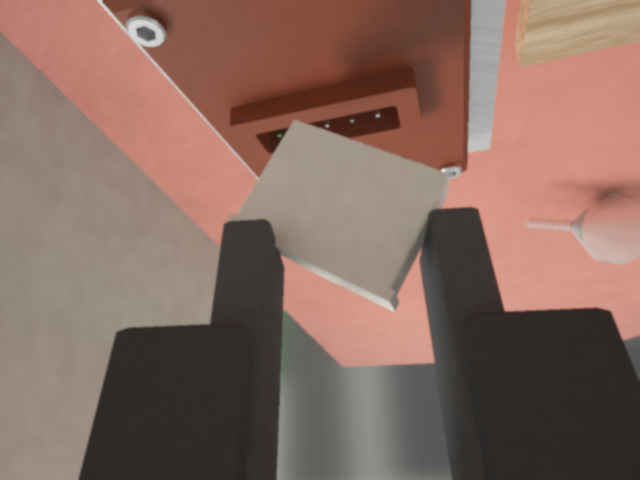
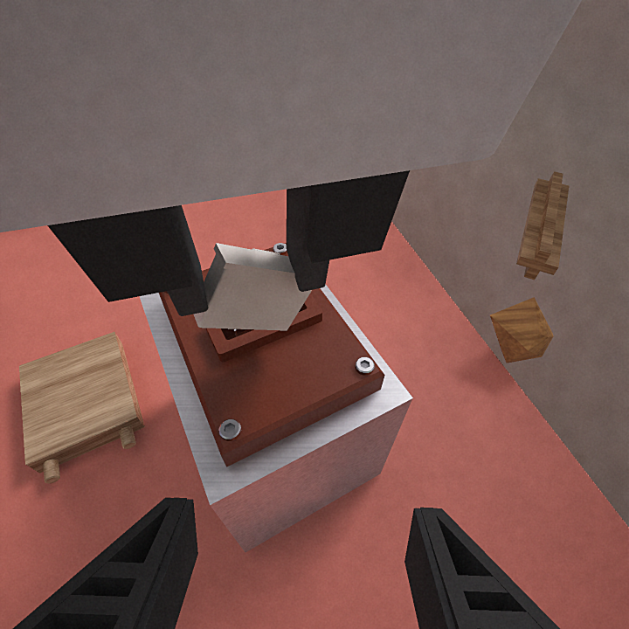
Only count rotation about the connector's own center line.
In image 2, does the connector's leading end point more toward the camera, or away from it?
away
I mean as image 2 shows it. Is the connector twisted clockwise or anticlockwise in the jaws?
anticlockwise
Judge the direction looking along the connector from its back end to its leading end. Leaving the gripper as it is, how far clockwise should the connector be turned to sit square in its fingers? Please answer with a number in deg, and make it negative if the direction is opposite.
12
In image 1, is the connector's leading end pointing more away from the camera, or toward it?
away
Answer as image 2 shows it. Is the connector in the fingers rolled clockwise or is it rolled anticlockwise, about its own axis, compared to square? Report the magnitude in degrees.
anticlockwise, 12 degrees
